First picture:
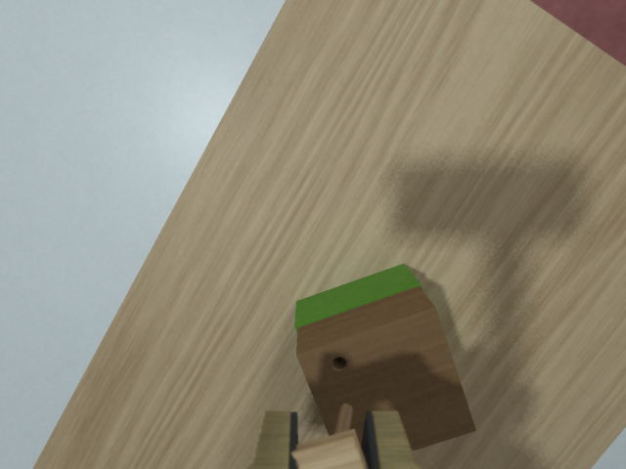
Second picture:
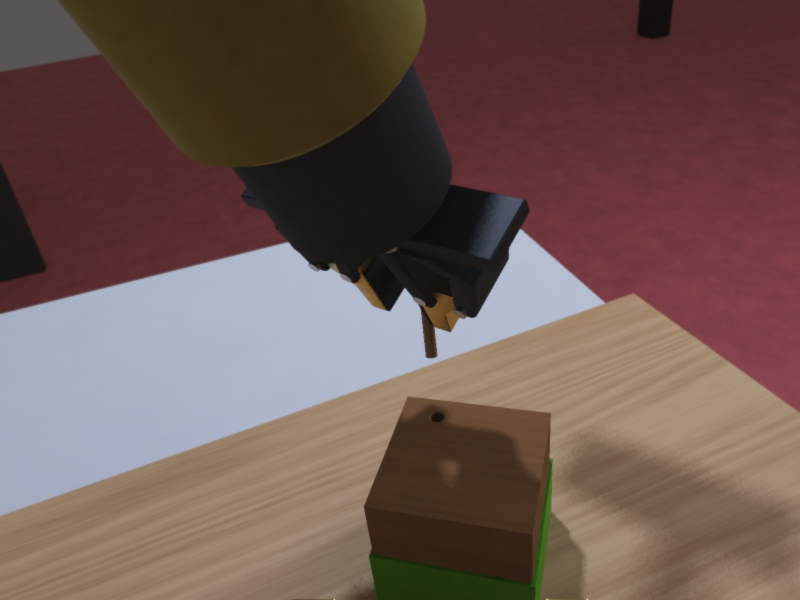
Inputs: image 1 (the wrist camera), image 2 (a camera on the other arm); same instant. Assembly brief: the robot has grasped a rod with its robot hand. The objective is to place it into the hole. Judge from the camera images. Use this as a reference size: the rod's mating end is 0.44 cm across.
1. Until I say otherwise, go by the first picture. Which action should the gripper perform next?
Tilt the rod's back end 8° right and 14° away from the camera, pivoting on its leading end. Then slide it straight in.
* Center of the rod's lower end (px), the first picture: [346, 410]
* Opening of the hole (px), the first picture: [339, 363]
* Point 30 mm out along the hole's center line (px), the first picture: [346, 410]
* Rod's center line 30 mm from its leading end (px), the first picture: [336, 457]
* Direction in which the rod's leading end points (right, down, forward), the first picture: [0.17, 0.02, 0.98]
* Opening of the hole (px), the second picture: [437, 416]
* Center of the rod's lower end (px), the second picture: [431, 356]
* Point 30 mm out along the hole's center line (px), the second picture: [431, 356]
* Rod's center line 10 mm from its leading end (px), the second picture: [428, 330]
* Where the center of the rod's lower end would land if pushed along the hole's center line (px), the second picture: [437, 416]
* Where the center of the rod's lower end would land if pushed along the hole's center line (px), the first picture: [339, 363]
